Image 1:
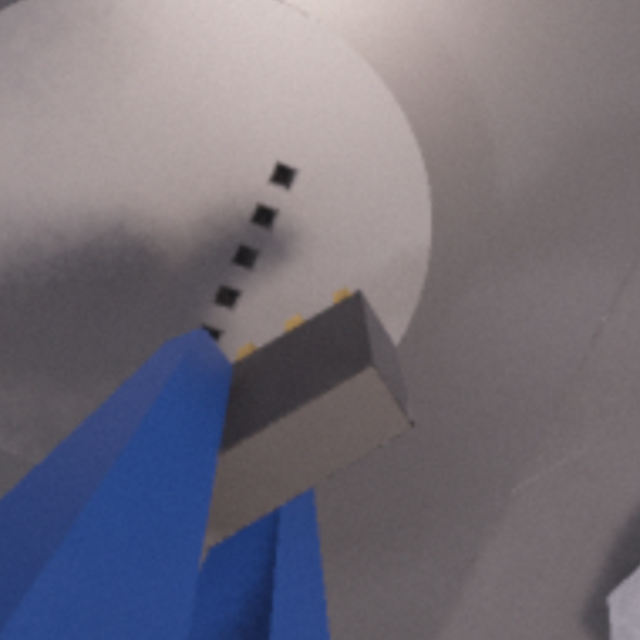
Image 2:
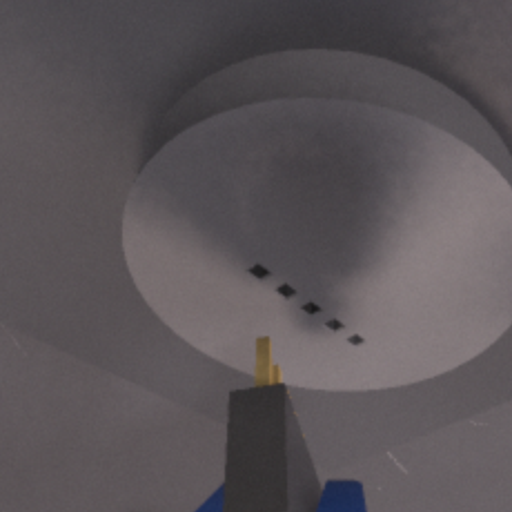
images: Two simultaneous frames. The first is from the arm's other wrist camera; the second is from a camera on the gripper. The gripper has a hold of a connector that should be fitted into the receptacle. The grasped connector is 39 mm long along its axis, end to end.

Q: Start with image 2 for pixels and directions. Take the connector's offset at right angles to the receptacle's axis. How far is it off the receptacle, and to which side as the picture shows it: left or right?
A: 4.1 mm to the left

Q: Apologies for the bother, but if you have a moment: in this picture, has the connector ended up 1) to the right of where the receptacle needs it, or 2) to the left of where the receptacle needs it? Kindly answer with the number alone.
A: 2

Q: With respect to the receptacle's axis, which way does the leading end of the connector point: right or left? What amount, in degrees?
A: Left, 6°

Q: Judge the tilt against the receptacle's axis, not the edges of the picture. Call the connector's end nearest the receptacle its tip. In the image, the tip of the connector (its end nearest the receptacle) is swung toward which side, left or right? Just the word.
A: left

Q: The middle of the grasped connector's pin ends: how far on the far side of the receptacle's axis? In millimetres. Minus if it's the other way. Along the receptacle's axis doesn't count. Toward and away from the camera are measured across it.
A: -3.1

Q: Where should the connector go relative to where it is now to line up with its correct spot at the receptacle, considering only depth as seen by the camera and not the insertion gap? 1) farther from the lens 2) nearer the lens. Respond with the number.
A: 1

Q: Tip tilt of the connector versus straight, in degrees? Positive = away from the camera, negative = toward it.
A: +7°

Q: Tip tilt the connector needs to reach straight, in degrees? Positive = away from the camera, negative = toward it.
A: -7°

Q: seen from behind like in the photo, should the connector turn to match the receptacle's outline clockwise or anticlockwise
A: anticlockwise

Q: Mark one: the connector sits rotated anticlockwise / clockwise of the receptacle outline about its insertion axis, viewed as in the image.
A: clockwise
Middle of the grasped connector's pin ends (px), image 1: (249, 351)
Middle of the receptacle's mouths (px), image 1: (245, 258)
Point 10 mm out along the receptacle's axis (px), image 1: (251, 279)
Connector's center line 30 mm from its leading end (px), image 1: (233, 452)
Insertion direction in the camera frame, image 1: [-0.32, -0.29, 0.90]
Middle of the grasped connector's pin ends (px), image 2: (282, 393)
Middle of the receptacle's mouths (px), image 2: (310, 309)
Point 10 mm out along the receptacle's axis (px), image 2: (307, 342)
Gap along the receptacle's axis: 26.5 mm
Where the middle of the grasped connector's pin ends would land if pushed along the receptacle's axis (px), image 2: (294, 299)
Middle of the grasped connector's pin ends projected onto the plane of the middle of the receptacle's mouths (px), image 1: (235, 284)

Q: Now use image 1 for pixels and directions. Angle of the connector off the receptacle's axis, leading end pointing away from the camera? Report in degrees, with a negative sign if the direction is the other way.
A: 6

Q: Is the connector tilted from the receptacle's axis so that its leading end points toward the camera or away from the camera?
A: Away
